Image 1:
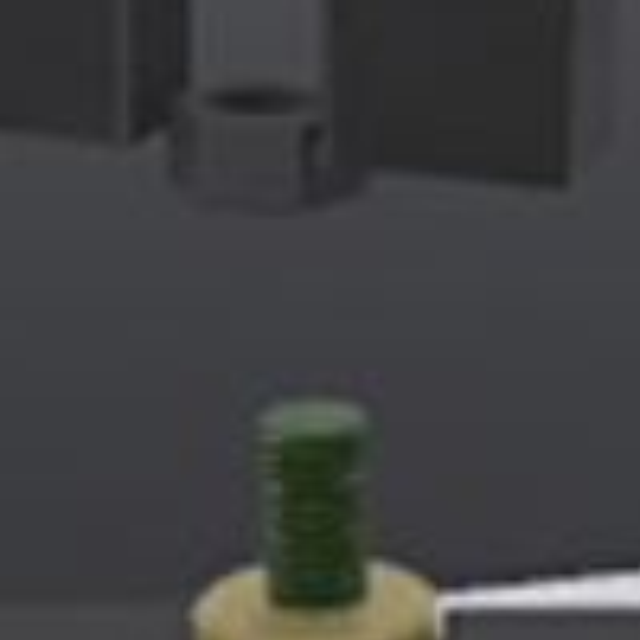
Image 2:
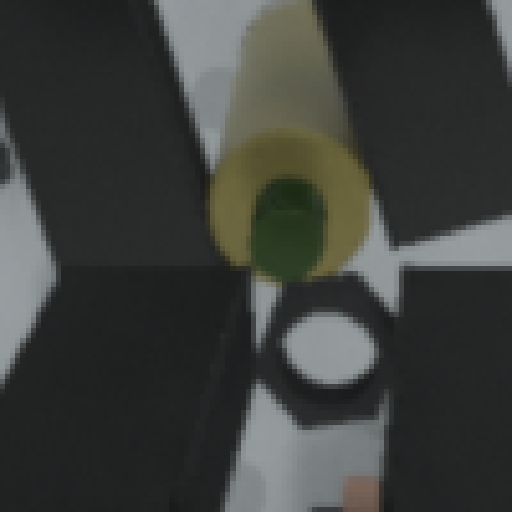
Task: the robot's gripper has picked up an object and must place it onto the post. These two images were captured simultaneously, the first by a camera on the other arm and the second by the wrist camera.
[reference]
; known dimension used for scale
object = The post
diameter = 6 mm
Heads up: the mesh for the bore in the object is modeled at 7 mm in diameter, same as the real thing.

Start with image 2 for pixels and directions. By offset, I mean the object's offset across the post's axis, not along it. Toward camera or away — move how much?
3.2 mm toward the camera.

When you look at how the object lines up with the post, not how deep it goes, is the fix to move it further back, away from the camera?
No

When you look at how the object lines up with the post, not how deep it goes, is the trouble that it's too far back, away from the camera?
Yes

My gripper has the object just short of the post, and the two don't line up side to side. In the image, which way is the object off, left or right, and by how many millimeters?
Right, 3.9 mm

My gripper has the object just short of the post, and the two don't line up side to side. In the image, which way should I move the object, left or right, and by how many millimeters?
Left, 3.9 mm

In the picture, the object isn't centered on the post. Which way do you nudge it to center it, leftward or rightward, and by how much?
Leftward, 3.9 mm
